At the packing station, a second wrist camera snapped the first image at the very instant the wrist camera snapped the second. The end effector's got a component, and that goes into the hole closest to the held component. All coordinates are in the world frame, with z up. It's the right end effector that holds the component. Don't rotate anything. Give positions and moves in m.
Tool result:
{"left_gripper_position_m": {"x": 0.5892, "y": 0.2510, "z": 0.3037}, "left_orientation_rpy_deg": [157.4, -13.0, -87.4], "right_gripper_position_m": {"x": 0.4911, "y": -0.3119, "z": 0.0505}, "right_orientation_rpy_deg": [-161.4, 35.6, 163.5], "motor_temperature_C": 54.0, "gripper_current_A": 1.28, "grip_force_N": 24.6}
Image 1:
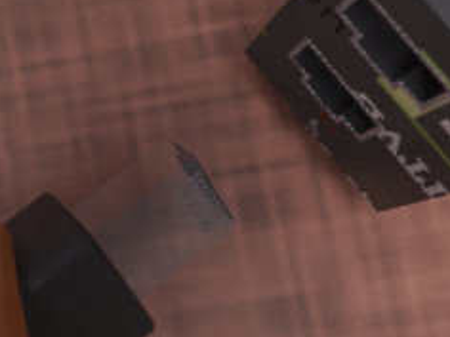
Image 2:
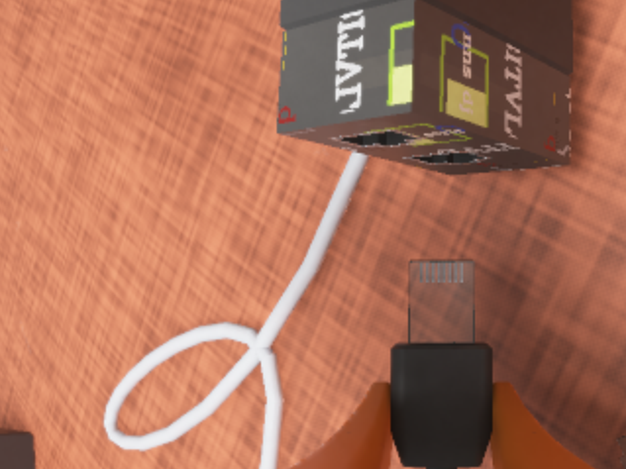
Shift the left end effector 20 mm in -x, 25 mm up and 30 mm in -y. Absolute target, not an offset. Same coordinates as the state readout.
{"x": 0.5692, "y": 0.2210, "z": 0.3287}
